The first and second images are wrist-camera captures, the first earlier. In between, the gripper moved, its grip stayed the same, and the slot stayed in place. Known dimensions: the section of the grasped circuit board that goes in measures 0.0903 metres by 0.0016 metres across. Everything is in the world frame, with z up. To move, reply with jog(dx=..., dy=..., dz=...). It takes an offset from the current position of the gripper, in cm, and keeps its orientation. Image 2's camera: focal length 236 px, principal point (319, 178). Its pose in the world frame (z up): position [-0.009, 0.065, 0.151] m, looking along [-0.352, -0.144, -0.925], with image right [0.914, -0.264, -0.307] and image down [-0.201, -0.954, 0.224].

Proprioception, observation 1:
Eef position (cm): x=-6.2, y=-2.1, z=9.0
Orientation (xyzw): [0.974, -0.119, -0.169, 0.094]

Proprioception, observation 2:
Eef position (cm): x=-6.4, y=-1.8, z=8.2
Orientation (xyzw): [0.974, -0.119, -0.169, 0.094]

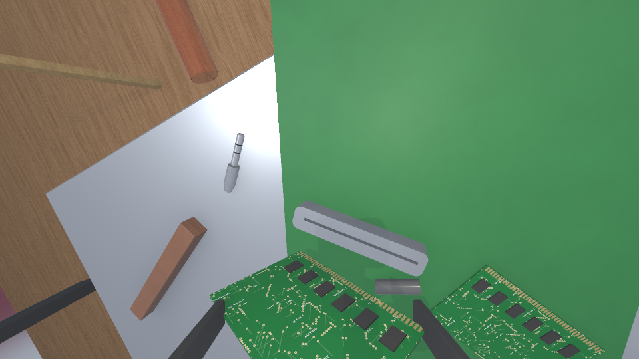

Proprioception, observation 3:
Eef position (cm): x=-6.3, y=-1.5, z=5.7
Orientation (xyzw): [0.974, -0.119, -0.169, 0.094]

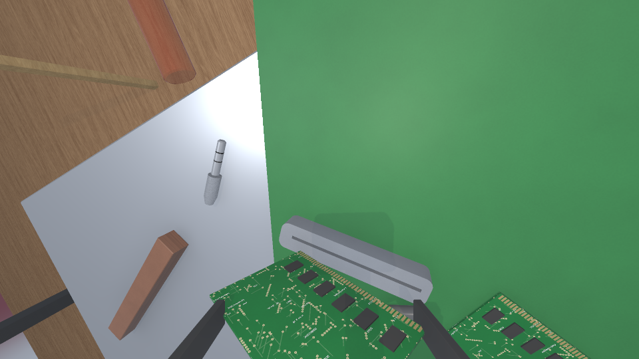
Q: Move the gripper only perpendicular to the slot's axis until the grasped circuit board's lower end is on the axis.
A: jog(dx=-0.2, dy=-0.1, dz=0.0)
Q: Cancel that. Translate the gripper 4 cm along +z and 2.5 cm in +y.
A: jog(dx=0.0, dy=2.5, dz=4.0)
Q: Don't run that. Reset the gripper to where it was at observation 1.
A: jog(dx=0.1, dy=-0.6, dz=3.3)
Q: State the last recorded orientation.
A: [0.974, -0.119, -0.169, 0.094]
